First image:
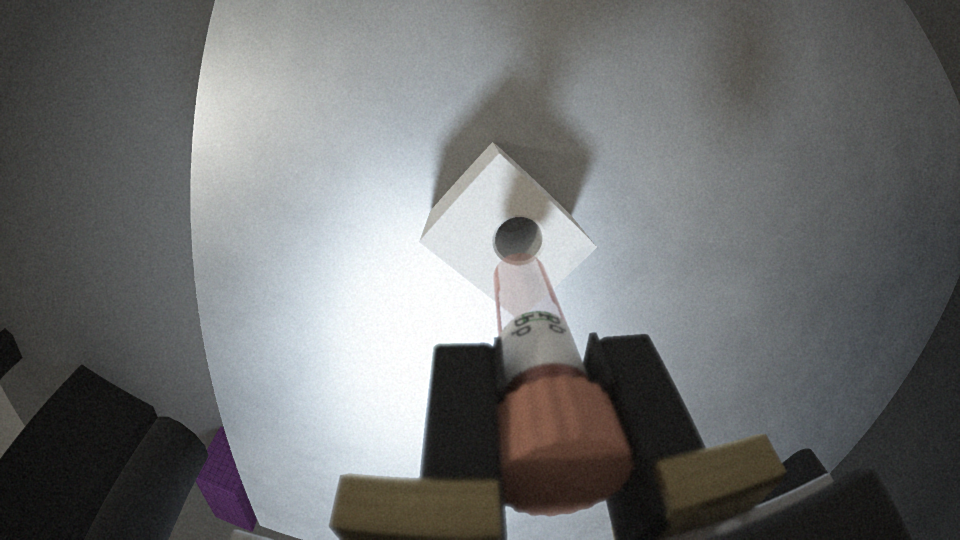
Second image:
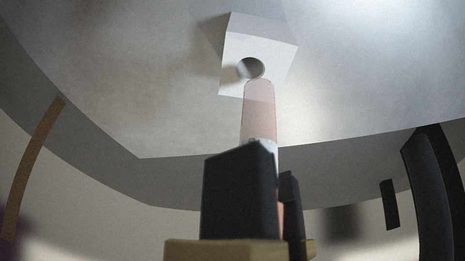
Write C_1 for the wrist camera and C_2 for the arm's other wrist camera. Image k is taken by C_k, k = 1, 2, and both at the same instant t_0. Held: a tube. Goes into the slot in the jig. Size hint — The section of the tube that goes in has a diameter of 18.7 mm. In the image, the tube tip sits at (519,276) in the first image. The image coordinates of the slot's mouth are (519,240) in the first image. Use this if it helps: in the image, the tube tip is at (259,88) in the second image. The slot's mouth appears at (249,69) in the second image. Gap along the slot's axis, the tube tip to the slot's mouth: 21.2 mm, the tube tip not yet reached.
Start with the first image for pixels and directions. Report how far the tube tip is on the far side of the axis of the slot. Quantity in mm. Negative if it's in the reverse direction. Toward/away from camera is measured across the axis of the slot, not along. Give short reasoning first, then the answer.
The first image: tip at (519,276), slot at (519,240)
The second image: tip at (259,88), slot at (249,69)
Let g be the gap along the axis, d the offset away from the first image's camera, and s the offset to the right in the first image
s ≈ -3.6 mm
In the first image it looks 12.1 mm out along the axis: 0.38 g + 0.93 d + 0.03 s = 12.1
In the second image it looks 11.5 mm out along the axis: 0.58 g - 0.61 d - 0.54 s = 11.5
Solving: g = 21.2 mm, d = 4.5 mm
So: +4.5
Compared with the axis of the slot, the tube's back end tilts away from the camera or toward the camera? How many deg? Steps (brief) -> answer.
Tip at (519,276)
50 mm back along its center line: (540,365)
If it were straight, that would be at (543,371)
The difference has a component of 7.3 px toward the camera
At about 3.14 px/mm, that's 7.3 / 3.14 = 2.3 mm
Its back end leans asin(2.3 / 50) = 3° that way, so its tip points away from the camera
So: toward, 3°
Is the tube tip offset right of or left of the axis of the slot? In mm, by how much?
left, 3.6 mm
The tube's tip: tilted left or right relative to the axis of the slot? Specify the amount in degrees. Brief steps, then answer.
Tip at (519,276)
50 mm back along its center line: (540,365)
If it were straight, that would be at (543,371)
The difference has a component of 1.2 px left
At about 4.27 px/mm, that's 1.2 / 4.27 = 0.3 mm
Its back end leans asin(0.3 / 50) = 0° that way
So: 0°
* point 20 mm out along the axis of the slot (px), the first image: (526,261)
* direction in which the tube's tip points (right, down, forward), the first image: [0.00, -0.39, 0.92]
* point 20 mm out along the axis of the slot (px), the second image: (249,87)
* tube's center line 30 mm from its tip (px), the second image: (258,128)
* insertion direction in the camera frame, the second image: [0.07, -0.82, 0.57]
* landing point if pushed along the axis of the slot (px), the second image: (258,68)
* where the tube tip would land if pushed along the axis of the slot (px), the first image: (513,253)
